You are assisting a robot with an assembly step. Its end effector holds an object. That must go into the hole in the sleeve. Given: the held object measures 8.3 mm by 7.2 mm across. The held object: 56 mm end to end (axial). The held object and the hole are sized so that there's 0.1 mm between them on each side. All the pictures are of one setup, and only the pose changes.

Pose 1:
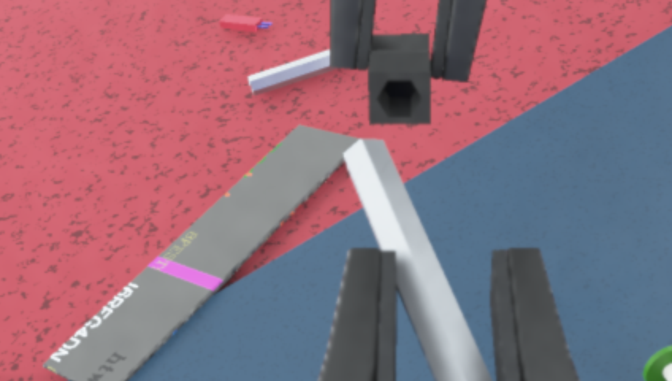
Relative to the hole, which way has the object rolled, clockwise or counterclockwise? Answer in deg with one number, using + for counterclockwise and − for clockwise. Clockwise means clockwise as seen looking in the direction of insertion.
-19
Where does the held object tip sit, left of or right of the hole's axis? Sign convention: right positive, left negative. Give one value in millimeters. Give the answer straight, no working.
-5.5
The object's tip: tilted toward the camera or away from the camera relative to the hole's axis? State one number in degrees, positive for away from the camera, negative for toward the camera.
-20
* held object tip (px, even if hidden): (364, 152)
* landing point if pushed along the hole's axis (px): (368, 114)

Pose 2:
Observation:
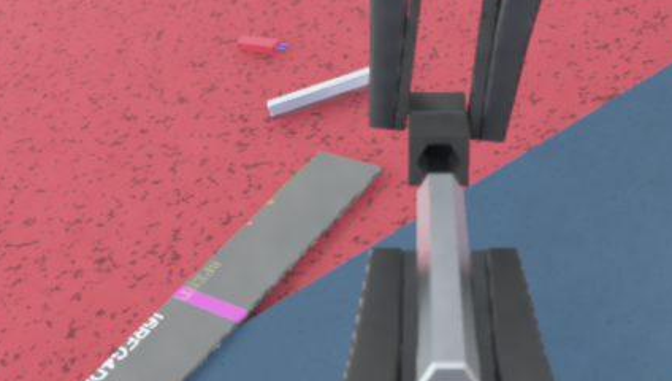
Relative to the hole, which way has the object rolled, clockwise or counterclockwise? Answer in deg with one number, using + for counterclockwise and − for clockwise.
0
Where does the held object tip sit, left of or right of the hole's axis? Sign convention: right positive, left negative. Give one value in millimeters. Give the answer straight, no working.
0.0
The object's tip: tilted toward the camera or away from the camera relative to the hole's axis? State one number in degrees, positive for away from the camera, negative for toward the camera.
0
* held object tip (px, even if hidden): (440, 190)
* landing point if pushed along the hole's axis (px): (438, 161)

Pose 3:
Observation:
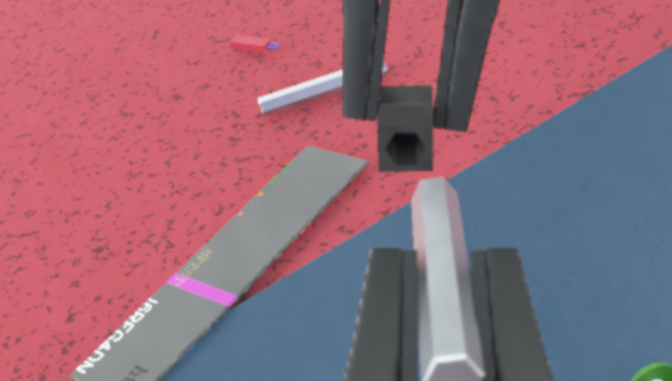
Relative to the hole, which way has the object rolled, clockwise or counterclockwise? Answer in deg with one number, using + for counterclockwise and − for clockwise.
7
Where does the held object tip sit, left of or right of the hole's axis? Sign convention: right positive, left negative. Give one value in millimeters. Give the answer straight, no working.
5.4
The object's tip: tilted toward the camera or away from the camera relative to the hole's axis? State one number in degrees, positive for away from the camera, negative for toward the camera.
2
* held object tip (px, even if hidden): (434, 195)
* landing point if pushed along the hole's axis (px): (431, 129)

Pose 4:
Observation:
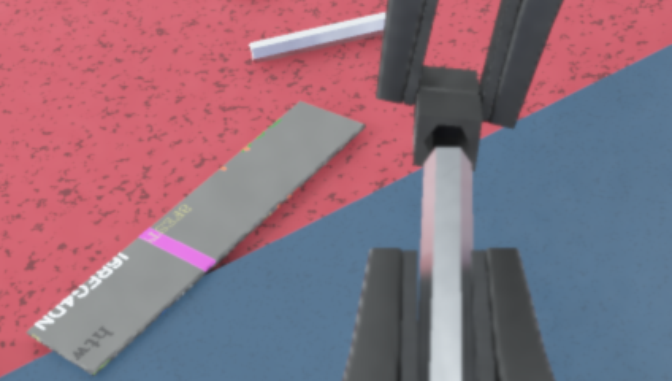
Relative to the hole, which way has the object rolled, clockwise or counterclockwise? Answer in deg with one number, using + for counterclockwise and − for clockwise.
6
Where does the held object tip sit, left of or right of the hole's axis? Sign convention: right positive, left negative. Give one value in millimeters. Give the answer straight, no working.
0.0
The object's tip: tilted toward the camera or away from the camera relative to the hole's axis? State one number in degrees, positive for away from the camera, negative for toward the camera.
-10
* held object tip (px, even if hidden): (447, 162)
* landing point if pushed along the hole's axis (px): (447, 143)

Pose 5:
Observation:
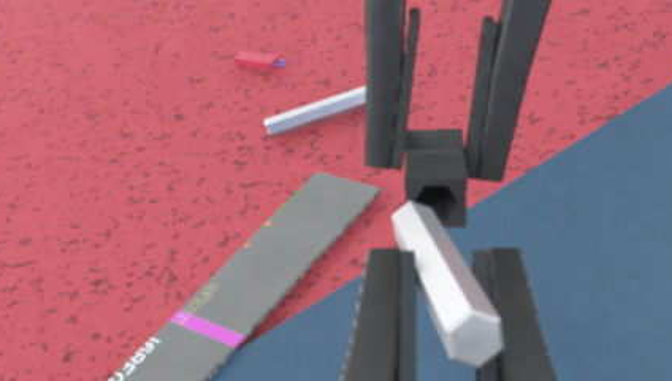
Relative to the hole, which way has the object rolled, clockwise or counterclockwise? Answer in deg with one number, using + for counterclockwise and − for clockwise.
-23
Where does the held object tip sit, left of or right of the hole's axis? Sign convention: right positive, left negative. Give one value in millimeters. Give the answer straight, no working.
-4.2
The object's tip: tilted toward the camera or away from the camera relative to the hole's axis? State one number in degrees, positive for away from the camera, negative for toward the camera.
13
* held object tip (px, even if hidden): (413, 222)
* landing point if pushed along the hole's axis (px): (413, 203)

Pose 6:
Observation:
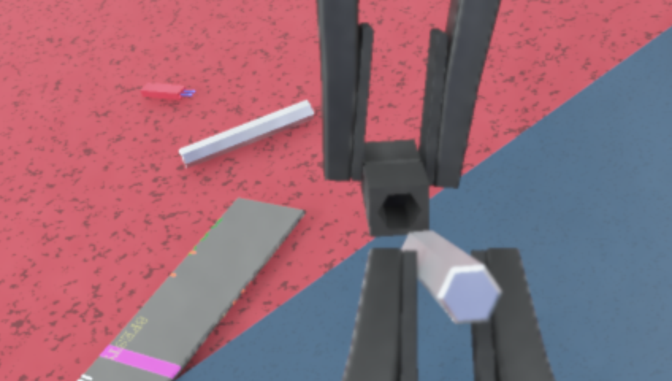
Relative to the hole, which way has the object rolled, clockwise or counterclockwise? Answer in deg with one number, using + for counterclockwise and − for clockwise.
1
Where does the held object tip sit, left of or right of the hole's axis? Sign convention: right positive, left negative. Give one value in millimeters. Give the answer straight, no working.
2.1
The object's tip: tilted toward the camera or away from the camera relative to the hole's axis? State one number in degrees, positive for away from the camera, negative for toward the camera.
22
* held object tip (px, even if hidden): (422, 251)
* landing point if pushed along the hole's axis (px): (413, 220)

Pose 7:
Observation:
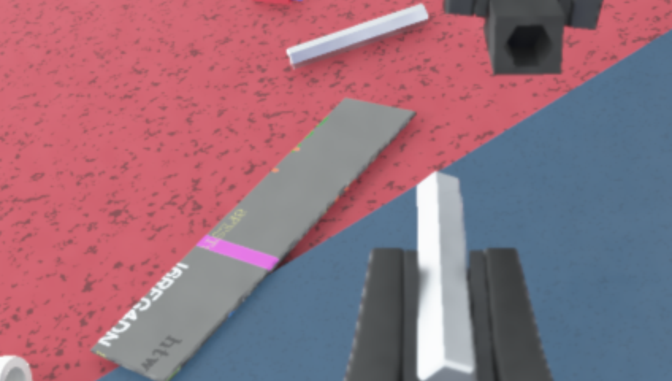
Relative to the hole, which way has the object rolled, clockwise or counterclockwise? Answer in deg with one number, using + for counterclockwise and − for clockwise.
-19
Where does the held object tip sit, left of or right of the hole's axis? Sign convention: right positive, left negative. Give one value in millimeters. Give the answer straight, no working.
-19.5
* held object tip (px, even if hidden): (439, 190)
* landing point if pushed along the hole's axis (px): (439, 186)

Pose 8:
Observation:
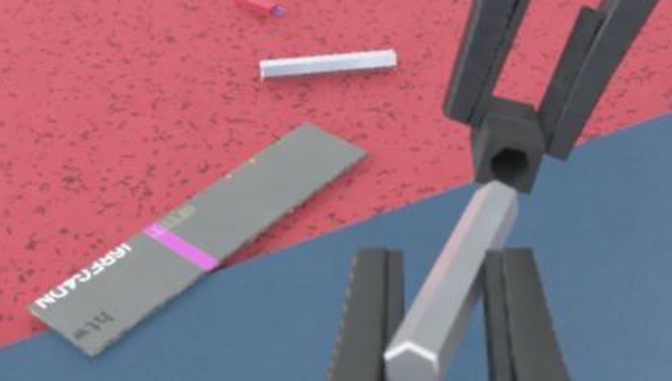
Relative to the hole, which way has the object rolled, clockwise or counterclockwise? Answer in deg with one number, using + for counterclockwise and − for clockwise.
-7
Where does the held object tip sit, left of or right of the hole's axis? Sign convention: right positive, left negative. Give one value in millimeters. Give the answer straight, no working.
-3.2
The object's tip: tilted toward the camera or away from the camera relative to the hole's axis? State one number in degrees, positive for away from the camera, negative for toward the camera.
6
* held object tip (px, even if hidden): (497, 200)
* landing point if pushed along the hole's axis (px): (490, 150)
